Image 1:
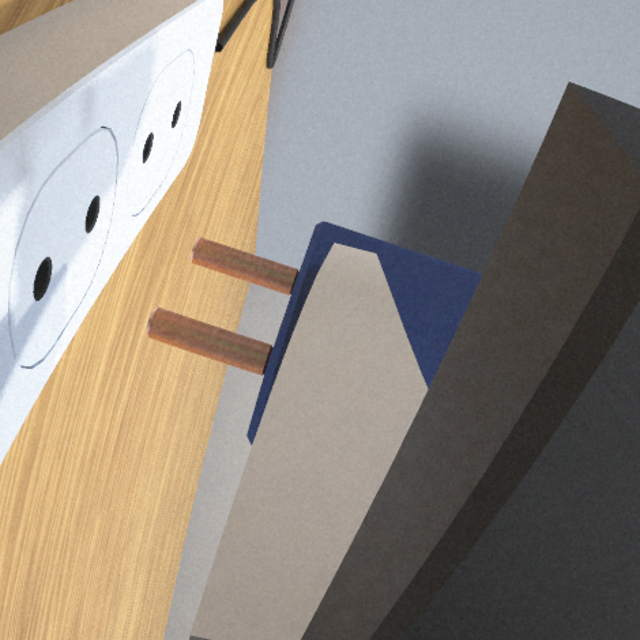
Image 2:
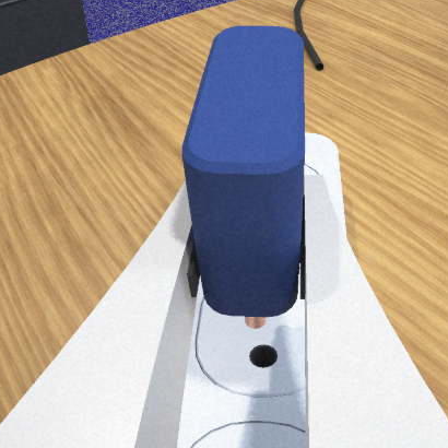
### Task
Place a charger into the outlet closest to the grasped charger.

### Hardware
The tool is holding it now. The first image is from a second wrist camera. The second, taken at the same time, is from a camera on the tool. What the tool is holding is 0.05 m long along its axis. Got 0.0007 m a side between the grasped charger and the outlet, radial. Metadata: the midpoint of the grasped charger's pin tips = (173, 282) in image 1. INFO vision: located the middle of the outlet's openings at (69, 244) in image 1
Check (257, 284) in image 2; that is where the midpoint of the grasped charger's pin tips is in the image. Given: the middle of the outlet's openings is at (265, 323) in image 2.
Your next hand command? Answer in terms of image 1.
Swing the charger's tail end 3 degrees toward the top of the picture, pivoting on its leading end. Shift the charger 1.2 mm toward the top of the picture and 2.7 mm away from the viewer. Then push it straight in.
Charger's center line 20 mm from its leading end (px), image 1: (303, 325)
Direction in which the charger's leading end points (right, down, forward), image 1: [-0.95, -0.31, -0.11]
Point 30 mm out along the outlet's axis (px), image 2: (259, 235)
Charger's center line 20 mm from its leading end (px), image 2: (255, 218)
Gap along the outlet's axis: 18.1 mm
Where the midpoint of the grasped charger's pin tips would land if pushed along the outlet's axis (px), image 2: (261, 332)
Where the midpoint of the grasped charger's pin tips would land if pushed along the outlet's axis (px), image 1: (61, 250)
